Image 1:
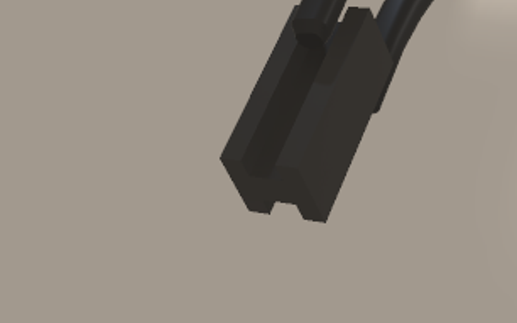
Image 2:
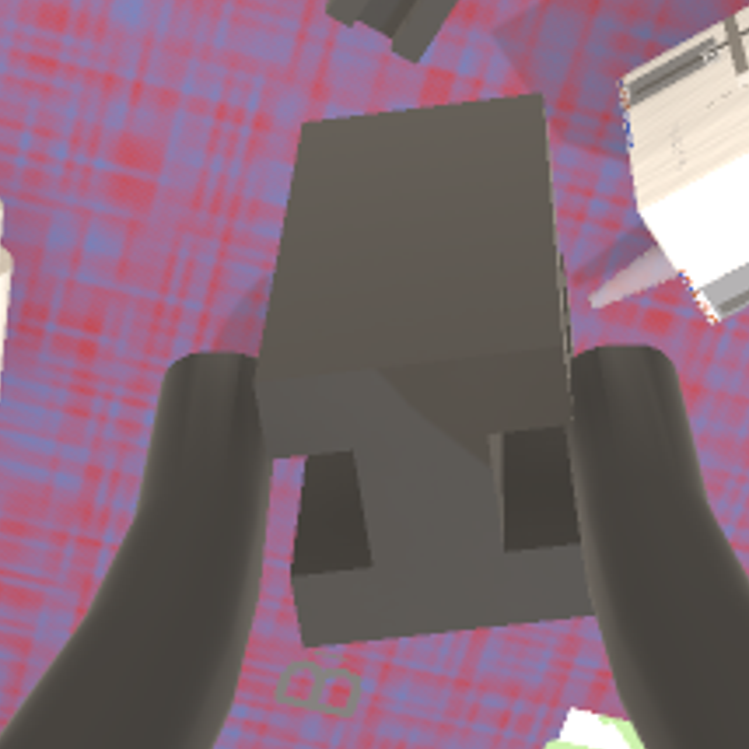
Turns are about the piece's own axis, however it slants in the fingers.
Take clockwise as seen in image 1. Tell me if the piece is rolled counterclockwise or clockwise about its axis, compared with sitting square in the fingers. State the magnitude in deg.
clockwise, 7°
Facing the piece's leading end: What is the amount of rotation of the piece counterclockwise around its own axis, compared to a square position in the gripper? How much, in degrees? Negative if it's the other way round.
-7
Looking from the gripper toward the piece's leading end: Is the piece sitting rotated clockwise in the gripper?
no
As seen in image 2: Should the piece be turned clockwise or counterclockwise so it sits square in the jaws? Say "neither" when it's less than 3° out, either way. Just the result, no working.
clockwise
